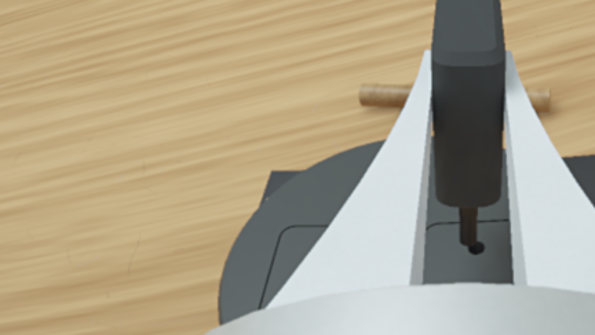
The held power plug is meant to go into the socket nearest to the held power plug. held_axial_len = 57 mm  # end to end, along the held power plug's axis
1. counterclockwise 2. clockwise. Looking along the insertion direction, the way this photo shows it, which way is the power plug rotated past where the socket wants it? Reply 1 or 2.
1
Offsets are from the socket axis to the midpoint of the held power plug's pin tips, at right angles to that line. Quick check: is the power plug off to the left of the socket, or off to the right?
It's off to the right.
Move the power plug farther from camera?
No
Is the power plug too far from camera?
Yes
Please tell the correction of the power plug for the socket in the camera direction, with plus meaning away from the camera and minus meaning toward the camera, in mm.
-4 mm
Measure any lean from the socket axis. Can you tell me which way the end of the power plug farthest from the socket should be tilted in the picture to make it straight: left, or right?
Left
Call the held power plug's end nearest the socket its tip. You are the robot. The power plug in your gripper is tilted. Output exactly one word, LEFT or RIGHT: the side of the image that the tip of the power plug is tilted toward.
LEFT
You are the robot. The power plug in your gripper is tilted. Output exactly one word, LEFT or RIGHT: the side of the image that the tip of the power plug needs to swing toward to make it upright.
RIGHT
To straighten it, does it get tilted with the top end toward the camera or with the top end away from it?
Top toward
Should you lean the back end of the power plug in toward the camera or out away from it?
toward
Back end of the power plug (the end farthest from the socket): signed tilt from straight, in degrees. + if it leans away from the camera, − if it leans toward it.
5°
